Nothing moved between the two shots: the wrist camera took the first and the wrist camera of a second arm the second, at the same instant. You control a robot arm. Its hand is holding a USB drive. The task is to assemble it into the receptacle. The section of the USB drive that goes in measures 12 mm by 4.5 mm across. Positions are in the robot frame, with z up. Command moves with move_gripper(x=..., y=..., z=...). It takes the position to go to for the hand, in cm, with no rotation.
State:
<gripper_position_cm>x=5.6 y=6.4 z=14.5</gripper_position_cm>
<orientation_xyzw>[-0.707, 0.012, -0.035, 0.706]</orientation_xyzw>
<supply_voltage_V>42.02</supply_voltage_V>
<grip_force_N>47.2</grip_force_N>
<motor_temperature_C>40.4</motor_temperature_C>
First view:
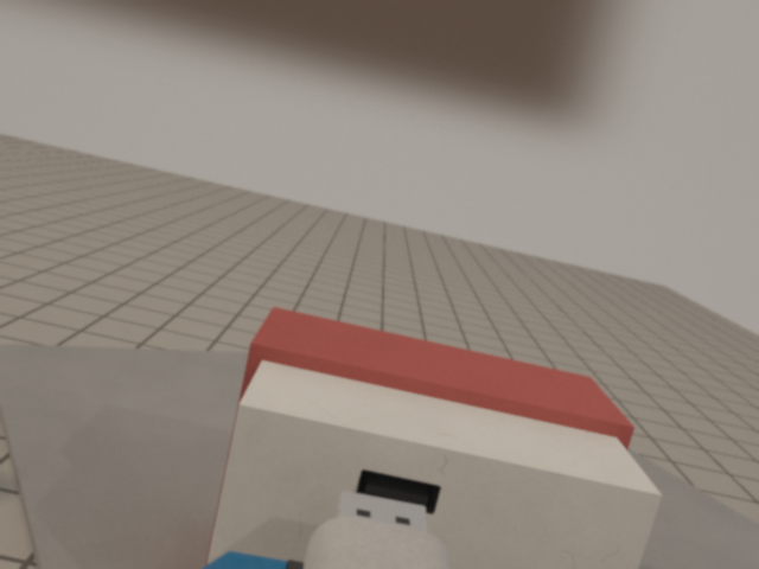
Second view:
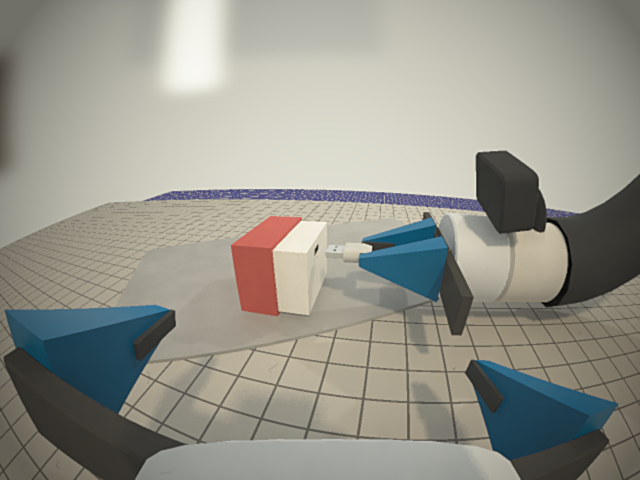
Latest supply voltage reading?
42.02 V
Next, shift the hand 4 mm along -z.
move_gripper(x=5.6, y=6.4, z=14.1)
